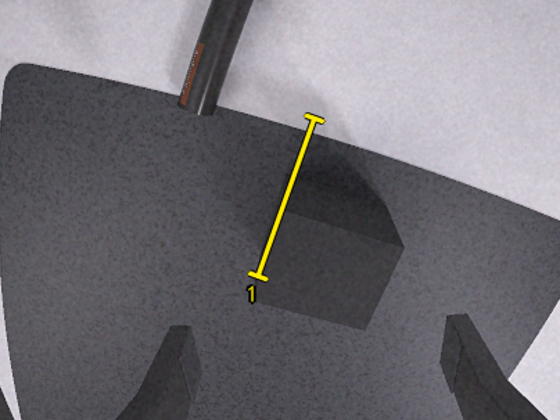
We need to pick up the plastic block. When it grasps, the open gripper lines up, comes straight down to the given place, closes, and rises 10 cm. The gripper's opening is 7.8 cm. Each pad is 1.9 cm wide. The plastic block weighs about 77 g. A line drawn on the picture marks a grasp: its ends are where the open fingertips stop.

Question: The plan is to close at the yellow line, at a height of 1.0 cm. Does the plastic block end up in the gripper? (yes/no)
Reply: yes
